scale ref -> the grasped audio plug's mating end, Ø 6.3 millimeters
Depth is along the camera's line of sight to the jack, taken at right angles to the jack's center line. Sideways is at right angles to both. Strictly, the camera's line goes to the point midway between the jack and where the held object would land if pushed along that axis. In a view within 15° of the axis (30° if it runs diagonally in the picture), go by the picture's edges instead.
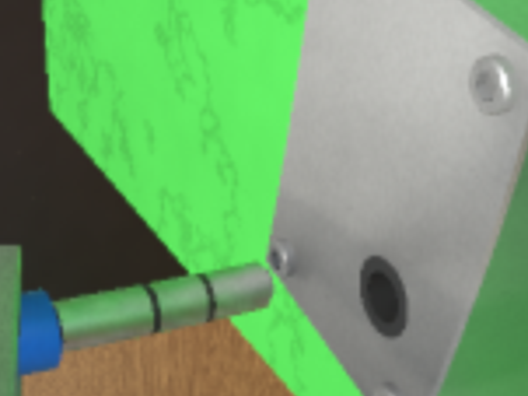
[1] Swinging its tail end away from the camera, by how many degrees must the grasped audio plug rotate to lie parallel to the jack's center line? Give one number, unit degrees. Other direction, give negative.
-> 3

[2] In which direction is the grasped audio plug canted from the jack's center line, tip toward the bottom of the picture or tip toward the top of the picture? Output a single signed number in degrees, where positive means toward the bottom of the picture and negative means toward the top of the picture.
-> 2

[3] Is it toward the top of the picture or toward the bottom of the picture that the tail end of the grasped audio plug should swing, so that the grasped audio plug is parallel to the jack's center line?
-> Down

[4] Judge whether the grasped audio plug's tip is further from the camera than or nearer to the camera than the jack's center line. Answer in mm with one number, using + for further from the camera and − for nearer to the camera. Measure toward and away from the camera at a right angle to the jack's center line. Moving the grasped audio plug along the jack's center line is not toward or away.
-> 13.1

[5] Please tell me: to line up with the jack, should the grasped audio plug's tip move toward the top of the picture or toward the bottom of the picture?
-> Down

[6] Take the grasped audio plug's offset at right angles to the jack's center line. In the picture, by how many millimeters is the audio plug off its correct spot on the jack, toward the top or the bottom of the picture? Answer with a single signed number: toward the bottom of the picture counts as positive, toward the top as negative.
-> -6.0 mm
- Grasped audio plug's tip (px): (265, 283)
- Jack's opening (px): (383, 297)
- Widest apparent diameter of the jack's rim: 54 px
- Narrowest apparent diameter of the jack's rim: 28 px
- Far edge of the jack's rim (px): (369, 300)
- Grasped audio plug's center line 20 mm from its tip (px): (124, 314)
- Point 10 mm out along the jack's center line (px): (313, 319)

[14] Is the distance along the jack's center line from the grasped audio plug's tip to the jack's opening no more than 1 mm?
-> No
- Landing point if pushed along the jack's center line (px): (322, 267)
